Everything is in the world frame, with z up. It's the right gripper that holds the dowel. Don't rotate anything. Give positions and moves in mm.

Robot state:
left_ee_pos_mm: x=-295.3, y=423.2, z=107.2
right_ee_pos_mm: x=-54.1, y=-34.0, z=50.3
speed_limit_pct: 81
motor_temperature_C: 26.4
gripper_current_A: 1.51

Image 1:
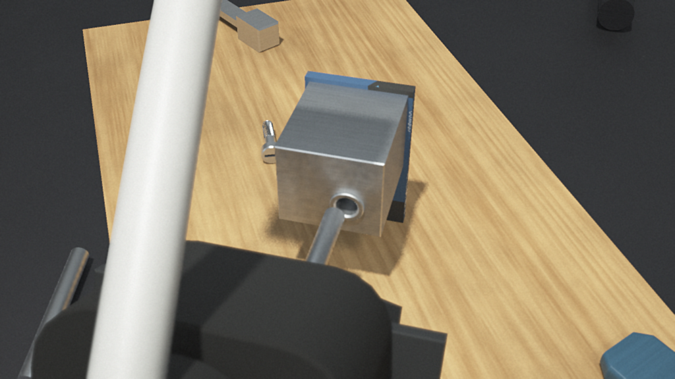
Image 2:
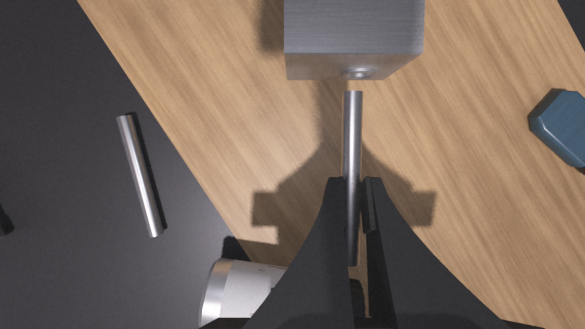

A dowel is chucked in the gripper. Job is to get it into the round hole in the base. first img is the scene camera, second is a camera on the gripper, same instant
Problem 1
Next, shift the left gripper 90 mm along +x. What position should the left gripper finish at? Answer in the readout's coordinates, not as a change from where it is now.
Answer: x=-205.3, y=423.2, z=107.2

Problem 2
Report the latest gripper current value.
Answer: 1.51 A
